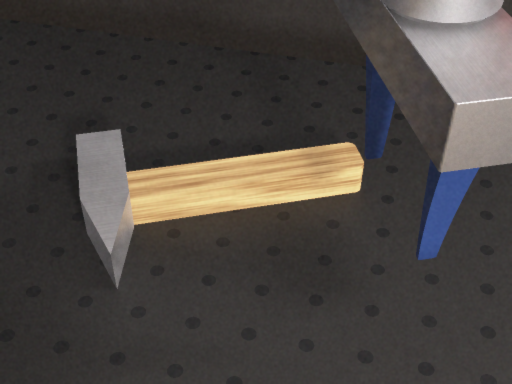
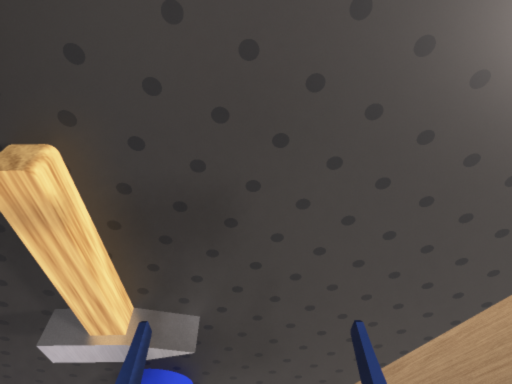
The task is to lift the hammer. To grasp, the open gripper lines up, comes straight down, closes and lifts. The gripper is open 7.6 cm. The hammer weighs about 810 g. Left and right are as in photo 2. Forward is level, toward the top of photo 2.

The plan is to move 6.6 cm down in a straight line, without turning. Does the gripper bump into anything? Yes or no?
No
